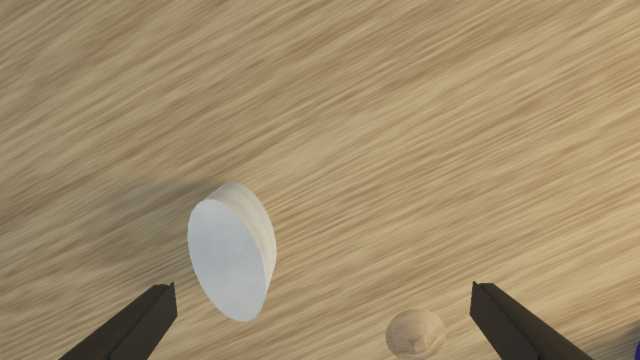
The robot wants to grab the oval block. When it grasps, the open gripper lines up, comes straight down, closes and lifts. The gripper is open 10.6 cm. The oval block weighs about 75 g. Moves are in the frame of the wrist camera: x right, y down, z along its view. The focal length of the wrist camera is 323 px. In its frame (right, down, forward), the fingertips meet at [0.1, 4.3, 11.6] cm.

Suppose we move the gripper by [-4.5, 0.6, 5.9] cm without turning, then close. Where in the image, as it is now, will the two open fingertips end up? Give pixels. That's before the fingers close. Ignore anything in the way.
[141, 270] and [336, 269]

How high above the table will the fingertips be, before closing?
3.6 cm

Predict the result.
It's held firmly, and lifts cleanly.
